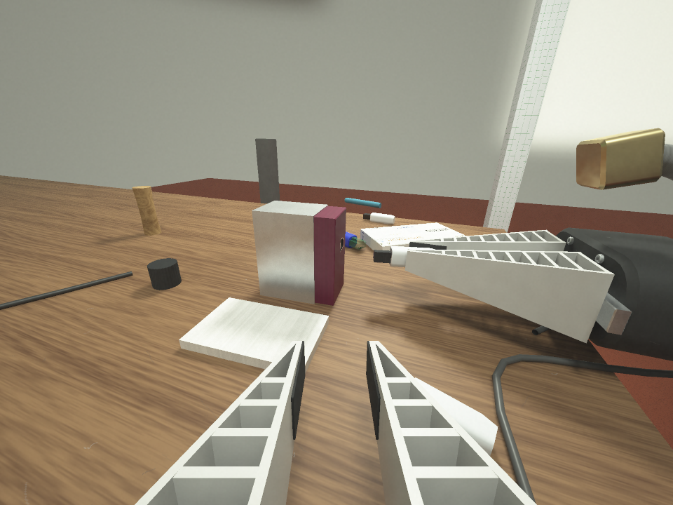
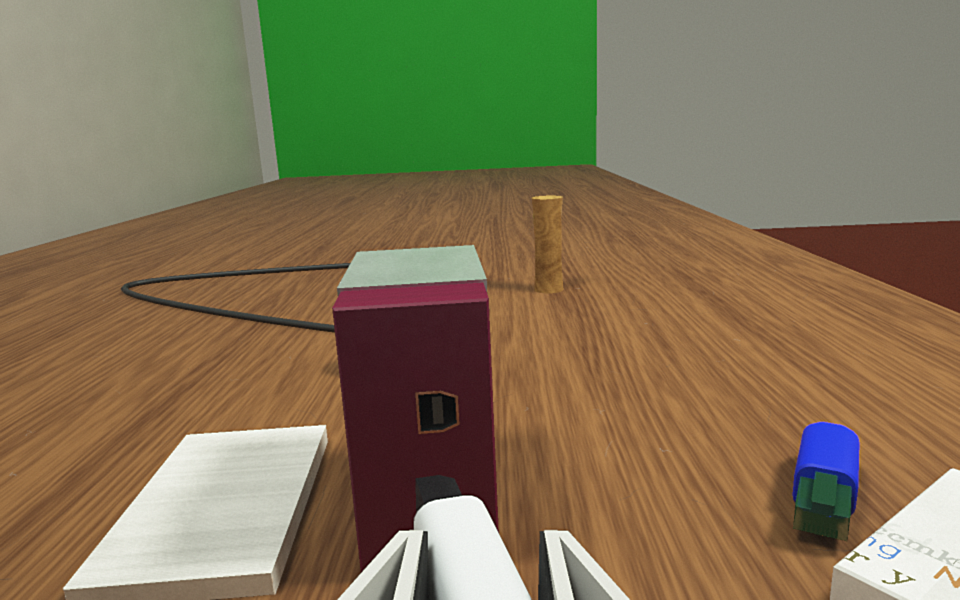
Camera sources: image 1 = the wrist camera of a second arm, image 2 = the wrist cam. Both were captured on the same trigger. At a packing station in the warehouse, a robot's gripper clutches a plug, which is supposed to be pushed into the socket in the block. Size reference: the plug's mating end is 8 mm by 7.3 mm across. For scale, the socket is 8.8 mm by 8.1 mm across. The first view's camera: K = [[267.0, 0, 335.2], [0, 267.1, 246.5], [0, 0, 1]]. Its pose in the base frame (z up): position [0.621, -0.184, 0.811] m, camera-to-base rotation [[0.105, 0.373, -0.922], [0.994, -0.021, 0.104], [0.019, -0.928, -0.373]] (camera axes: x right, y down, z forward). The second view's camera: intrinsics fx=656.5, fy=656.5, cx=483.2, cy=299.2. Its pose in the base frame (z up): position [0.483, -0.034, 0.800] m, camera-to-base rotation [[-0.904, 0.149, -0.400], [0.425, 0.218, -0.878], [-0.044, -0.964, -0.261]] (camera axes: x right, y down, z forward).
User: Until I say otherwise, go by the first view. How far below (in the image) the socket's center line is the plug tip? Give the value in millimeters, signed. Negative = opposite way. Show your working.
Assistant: Tip at (373, 255), socket at (341, 244)
Gap along the axis ≈ 24.2 mm
Pushed straight in, it lands at (341, 251)
Its miss has a component of 7.3 px down in the image
Scale that way ≈ 1.35 px/mm
Offset = 7.3 / 1.35 = 5.4 mm
=> +5.4
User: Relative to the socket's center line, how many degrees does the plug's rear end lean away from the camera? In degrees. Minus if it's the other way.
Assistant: +11
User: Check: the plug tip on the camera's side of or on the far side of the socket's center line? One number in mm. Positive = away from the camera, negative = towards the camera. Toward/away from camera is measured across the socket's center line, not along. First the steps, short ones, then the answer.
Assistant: The first view: tip at (373, 255), socket at (341, 244)
The second view: tip at (435, 494), socket at (437, 411)
Let g be the gap along the axis, d the offset away from the first view's camera, and s the offset downward in the first view
s ≈ 5.4 mm
In the first view it looks 23.9 mm out along the axis: 0.98 g + 0.2 d = 23.9
In the second view it looks -1.0 mm across the axis (right is positive): 0.93 d - 0.35 s = -1.0
Solving: g = 24.2 mm, d = 1.0 mm
=> +1.0
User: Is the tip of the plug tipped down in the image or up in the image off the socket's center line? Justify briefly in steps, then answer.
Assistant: Tip at (373, 255)
20 mm back along its center line: (401, 256)
If it were straight, that would be at (402, 258)
The difference has a component of 1.6 px up in the image
At about 1.4 px/mm, that's 1.6 / 1.4 = 1.1 mm
Its rear end leans asin(1.1 / 20) = 3° that way, so its tip points down in the image
=> Down
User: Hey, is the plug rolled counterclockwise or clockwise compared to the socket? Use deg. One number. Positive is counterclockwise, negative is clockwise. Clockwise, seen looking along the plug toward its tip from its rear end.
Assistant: -3
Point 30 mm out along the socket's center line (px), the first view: (382, 248)
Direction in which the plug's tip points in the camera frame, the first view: [-1.00, -0.06, 0.04]
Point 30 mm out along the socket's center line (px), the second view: (440, 484)
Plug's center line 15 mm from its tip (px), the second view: (453, 542)
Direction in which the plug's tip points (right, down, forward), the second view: [-0.27, -0.26, 0.93]
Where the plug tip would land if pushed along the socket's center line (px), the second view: (434, 434)
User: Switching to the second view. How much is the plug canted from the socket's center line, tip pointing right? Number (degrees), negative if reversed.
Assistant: -11
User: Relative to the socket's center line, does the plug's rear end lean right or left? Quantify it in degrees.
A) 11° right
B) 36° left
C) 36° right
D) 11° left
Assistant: A
